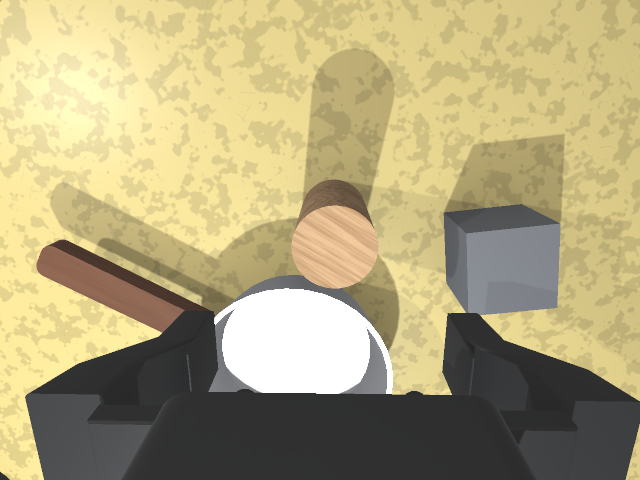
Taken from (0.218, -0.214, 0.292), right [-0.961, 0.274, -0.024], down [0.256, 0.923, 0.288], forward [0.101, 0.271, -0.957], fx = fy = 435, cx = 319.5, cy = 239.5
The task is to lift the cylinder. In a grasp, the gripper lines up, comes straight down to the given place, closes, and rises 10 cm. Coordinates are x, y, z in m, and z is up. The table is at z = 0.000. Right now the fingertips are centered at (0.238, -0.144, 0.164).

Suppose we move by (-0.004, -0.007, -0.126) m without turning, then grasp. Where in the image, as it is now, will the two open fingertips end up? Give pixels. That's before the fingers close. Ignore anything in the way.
(271, 222) and (396, 222)

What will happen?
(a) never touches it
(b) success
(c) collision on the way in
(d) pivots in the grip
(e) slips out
b

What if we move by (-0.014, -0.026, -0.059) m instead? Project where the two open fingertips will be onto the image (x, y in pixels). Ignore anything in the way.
(260, 213) and (431, 213)

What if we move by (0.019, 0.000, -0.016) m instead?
(179, 330) and (383, 332)
